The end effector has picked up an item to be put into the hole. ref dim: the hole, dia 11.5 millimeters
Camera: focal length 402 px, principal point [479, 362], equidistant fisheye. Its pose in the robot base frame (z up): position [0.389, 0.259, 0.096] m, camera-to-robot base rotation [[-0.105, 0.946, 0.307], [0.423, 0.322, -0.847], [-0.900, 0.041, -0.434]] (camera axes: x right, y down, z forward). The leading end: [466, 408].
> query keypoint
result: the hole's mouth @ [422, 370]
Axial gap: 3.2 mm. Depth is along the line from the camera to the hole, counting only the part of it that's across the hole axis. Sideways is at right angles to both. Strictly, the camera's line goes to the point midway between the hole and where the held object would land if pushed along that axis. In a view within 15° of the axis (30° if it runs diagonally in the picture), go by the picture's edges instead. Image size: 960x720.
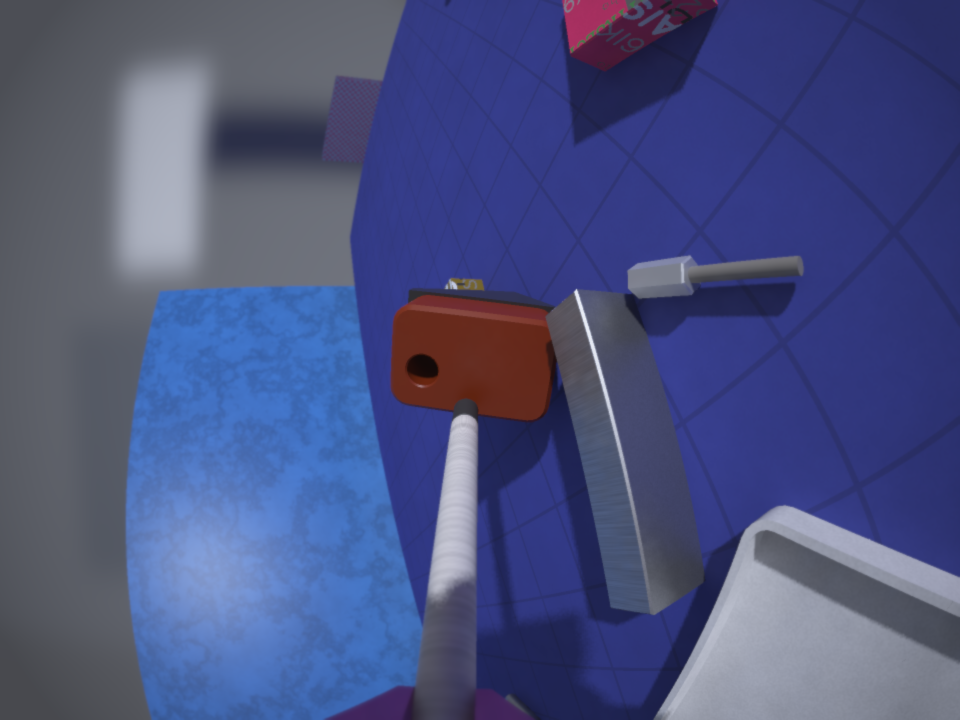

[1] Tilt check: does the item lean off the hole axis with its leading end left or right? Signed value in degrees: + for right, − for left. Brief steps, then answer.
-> Leading end at [466, 408]
50 mm back along its center line: [459, 492]
If it were straight, that would be at [439, 492]
The difference has a component of 17.7 px right
At about 4.16 px/mm, that's 17.7 / 4.16 = 4.3 mm
Its back end leans asin(4.3 / 50) = 5° that way, so its leading end points left
So: -5
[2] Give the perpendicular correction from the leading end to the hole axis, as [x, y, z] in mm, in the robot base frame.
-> [-10.7, -8.8, 14.7]
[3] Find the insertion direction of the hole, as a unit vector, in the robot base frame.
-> [0.00, -0.86, -0.51]
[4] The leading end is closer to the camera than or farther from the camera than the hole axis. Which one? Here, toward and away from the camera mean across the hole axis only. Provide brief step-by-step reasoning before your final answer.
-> Leading end at [466, 408], hole at [422, 370]
Gap along the axis ≈ 3.2 mm
Pushed straight in, it lands at [467, 405]
Its miss has a component of 10.5 px farther from the camera
Scale that way ≈ 2.58 px/mm
Offset = 10.5 / 2.58 = 4.1 mm
So: farther
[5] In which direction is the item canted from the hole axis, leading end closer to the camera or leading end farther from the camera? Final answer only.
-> farther
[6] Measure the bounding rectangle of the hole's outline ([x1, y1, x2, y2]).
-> [406, 355, 437, 386]
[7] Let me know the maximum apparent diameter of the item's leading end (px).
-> 19 px
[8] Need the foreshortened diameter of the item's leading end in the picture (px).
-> 17 px
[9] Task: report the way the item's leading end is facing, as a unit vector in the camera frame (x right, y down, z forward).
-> [0.00, -0.29, 0.96]
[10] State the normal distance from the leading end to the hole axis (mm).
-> 20.2 mm
